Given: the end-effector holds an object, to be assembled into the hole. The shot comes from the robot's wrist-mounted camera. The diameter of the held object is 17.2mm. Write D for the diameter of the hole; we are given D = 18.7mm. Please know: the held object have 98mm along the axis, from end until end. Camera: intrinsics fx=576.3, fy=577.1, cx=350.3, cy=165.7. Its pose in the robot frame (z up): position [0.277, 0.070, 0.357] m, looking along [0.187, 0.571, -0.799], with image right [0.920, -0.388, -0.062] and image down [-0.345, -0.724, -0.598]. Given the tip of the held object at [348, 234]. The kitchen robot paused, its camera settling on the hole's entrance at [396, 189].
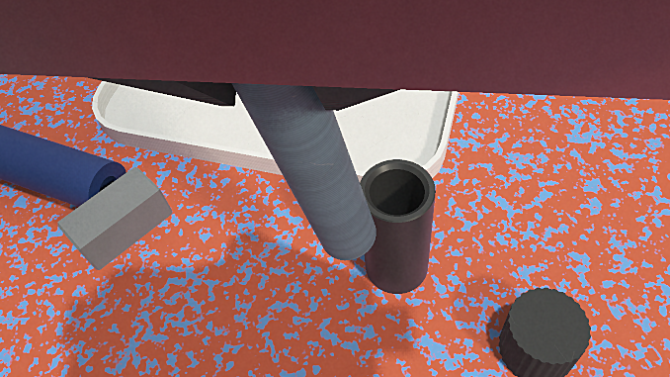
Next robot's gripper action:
Tilt the object's tail end 8.3° to the right and 2.4° away from the viewer, pivoting on its lower end. Move the object 16.3 mm to the right and 20.7 mm away from the viewer. Then slide it straight in.
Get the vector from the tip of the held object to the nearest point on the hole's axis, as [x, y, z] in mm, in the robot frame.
[22.7, 13.3, 0.0]
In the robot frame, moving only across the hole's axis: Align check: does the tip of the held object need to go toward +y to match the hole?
yes
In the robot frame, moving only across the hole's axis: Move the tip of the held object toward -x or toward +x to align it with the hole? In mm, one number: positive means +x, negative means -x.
+22.7
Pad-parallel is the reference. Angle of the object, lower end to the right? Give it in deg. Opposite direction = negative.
+13.0
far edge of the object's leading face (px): [347, 209]
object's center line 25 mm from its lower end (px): [328, 191]
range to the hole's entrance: 19.3 cm
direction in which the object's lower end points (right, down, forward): [0.20, 0.55, 0.81]
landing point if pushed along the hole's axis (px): [349, 246]
